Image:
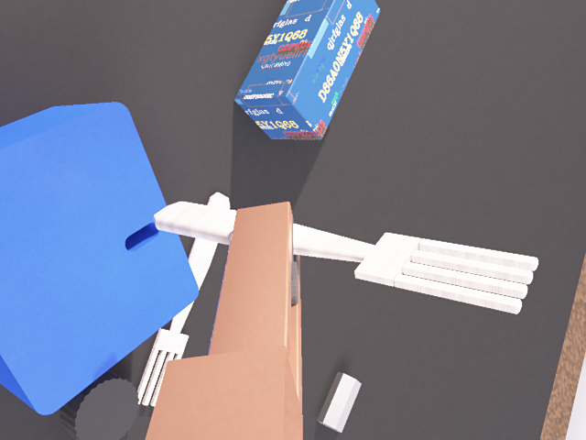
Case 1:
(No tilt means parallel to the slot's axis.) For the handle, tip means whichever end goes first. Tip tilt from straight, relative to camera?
8° toward the camera.
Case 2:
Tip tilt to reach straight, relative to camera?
8° away from the camera.
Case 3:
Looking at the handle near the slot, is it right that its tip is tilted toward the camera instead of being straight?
Yes
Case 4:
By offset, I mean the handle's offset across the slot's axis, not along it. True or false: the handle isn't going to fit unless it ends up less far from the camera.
False
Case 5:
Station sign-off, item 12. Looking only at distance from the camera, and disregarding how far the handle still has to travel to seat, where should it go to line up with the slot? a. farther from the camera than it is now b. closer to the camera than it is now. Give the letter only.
a
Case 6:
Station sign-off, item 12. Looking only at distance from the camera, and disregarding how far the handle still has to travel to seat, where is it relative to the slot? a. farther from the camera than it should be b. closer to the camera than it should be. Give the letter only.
b
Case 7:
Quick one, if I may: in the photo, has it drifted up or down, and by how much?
Up, 9.5 mm
